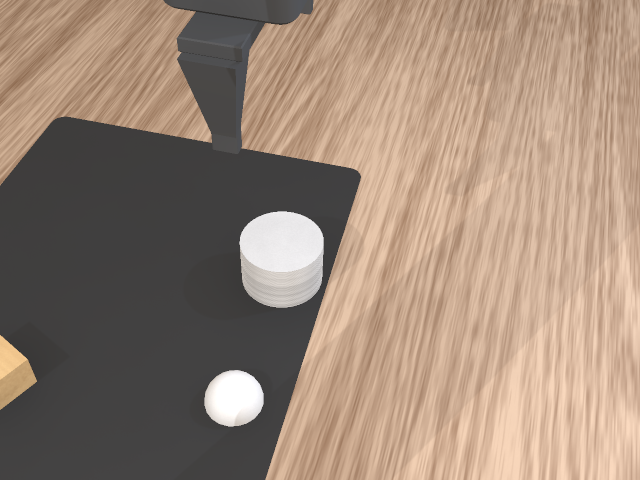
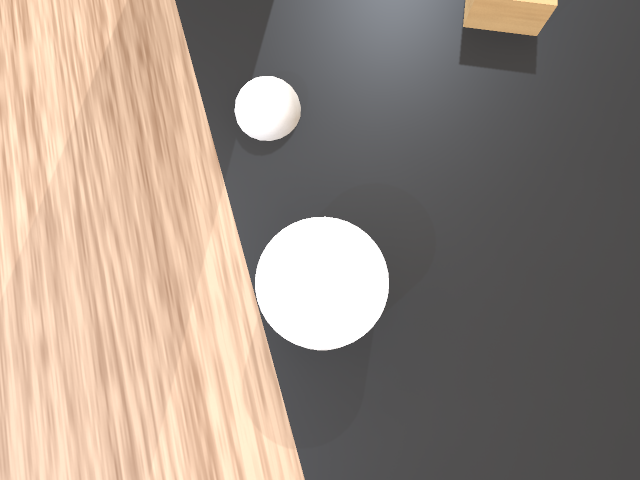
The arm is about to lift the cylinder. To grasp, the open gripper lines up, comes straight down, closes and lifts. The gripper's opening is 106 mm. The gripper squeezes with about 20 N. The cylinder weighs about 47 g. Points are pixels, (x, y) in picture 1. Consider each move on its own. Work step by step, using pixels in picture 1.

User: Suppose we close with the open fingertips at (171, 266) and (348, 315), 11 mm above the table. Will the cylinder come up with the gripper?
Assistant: Way in: clear.
The fingers overlap it by 19 mm from their tips.
They meet a corner or a slope.
That's too steep for friction to hold.
Answer: No

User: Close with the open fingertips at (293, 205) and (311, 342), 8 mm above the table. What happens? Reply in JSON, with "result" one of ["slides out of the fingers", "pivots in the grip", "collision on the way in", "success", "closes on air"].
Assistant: Way in: clear.
The fingers overlap it by 23 mm from their tips.
Width at the pads: 44 mm
Once gripped, the pads press on it about 15° from head-on.
Weight: about 47 g
Center of mass: (282, 258), 11 mm horizontally from the middle of where it's gripped
The pads can hold that.
Answer: {"result": "success"}
